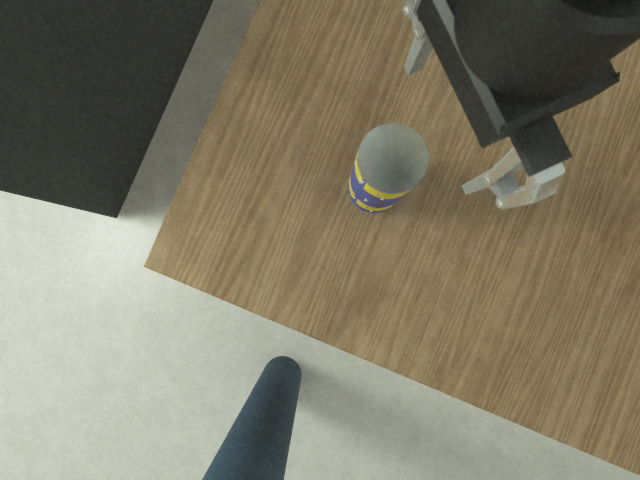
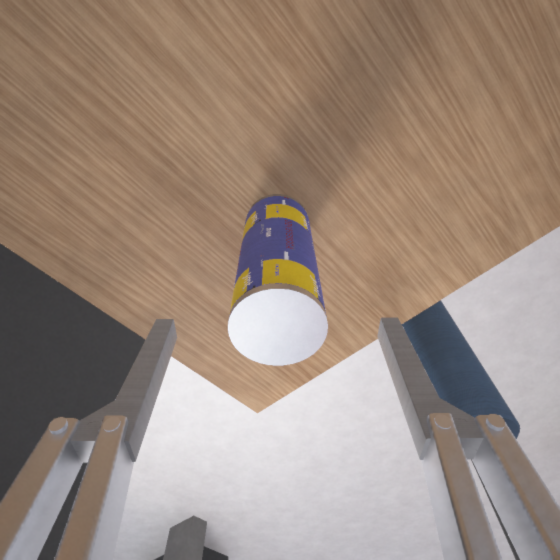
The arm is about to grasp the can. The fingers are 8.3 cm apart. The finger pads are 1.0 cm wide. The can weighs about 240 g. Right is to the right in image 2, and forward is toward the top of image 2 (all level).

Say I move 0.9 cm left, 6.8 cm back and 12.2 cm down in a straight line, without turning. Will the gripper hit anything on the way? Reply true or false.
false
